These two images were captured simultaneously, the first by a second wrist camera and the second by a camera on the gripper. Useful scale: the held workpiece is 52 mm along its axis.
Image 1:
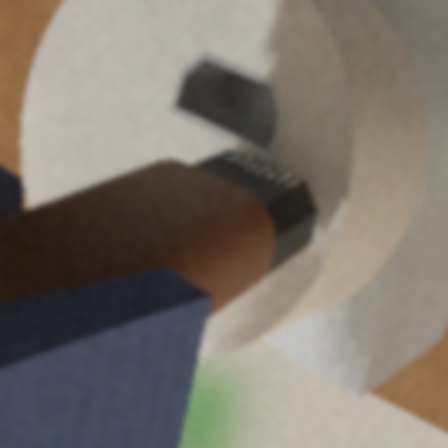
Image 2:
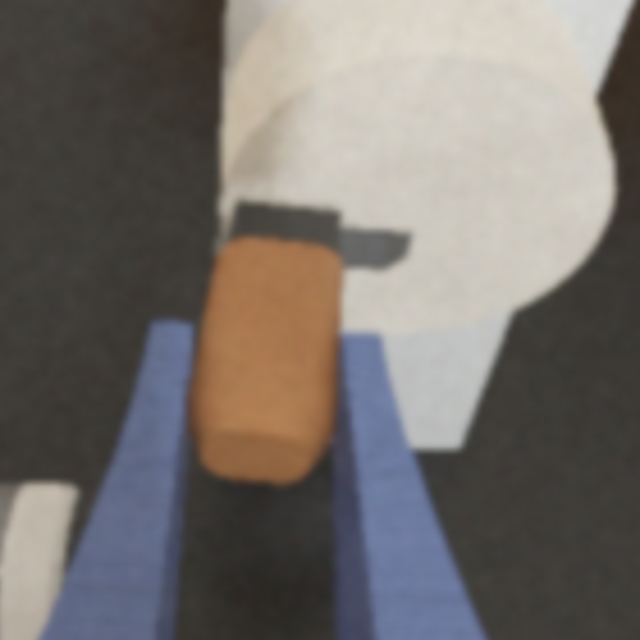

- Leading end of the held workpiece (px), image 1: [262, 190]
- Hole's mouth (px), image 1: [228, 100]
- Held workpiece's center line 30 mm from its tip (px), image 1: [110, 270]
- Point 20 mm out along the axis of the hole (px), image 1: [135, 97]
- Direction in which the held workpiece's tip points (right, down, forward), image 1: [0.49, -0.10, 0.87]
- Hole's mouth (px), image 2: [352, 248]
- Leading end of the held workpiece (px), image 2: [287, 223]
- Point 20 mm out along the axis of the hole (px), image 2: [356, 336]
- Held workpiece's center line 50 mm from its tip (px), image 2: [257, 442]
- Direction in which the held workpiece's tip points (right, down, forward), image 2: [0.07, -0.62, 0.78]
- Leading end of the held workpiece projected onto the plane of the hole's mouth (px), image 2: [287, 209]
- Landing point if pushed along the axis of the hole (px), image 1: [275, 188]
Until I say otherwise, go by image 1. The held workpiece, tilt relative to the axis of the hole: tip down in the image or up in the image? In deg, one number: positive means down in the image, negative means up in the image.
-11.0
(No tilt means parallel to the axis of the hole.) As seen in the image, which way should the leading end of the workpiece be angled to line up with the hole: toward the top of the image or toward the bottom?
bottom
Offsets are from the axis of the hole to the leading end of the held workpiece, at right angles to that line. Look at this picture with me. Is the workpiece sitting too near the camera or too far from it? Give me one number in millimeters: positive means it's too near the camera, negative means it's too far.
+7.6 mm
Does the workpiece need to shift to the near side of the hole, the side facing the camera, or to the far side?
far
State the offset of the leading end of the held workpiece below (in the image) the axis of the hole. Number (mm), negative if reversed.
+13.2
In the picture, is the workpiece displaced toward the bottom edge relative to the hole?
Yes
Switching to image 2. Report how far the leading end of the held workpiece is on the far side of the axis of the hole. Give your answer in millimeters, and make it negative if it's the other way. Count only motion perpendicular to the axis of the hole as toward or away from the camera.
-10.3
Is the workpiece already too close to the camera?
Yes
